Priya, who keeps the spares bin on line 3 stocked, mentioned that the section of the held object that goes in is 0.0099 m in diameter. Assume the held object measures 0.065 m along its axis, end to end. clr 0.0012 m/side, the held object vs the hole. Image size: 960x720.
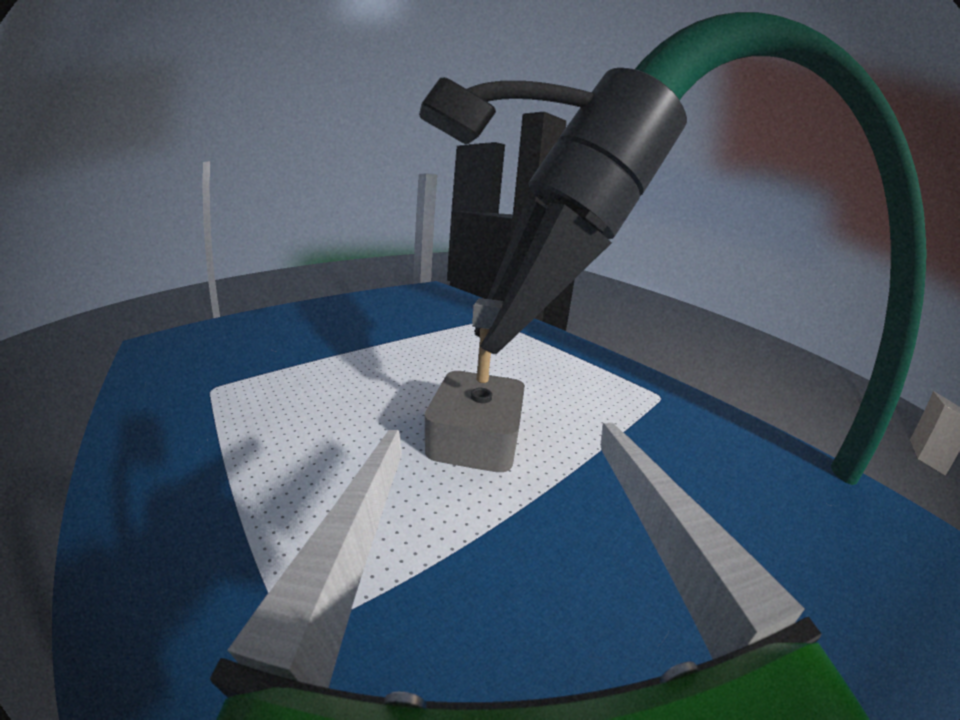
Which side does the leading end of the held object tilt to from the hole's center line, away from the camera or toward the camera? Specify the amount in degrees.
0 deg
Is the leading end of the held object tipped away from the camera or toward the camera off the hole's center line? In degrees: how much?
0 deg
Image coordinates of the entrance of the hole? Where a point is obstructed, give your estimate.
(481, 392)
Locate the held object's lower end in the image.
(482, 380)
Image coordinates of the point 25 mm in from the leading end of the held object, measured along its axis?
(484, 352)
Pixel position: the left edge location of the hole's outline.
(474, 391)
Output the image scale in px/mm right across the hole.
1.2
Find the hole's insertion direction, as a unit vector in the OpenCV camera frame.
[-0.09, 0.90, 0.43]
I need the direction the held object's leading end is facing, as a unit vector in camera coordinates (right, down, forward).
[-0.08, 0.90, 0.43]
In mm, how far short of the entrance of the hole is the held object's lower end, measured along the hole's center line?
11.0 mm
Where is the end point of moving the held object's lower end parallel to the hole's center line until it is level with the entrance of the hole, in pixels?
(481, 392)
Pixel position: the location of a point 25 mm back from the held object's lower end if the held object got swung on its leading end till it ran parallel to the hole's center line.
(484, 352)
